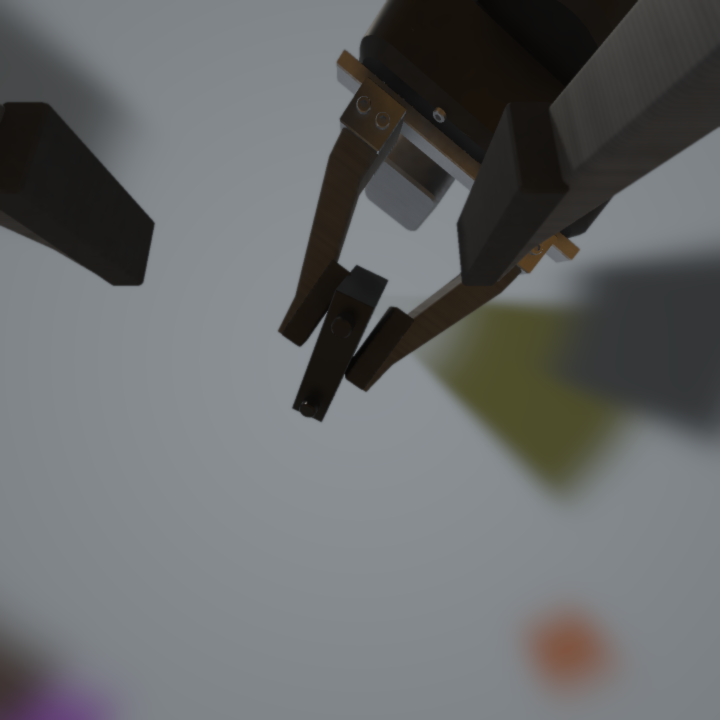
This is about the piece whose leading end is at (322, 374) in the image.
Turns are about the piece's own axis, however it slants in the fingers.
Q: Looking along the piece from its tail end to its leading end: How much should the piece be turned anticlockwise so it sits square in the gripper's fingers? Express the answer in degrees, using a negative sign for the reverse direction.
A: 12

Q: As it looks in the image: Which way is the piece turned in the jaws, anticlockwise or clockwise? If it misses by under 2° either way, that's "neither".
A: Anticlockwise

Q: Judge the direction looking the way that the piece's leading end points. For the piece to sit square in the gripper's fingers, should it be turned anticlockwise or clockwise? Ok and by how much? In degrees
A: 12° anticlockwise

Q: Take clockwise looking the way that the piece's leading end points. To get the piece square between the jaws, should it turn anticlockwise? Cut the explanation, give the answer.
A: Yes
